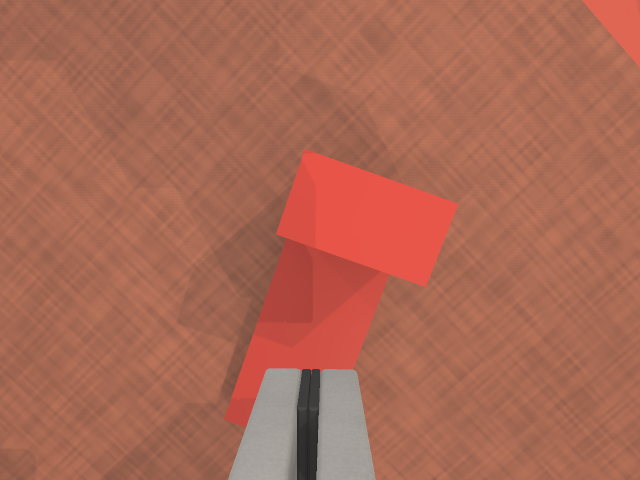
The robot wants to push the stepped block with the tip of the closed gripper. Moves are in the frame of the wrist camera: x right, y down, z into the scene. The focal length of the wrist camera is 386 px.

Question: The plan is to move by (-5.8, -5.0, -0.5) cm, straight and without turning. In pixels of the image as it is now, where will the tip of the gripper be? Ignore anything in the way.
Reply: (87, 224)

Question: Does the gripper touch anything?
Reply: No.
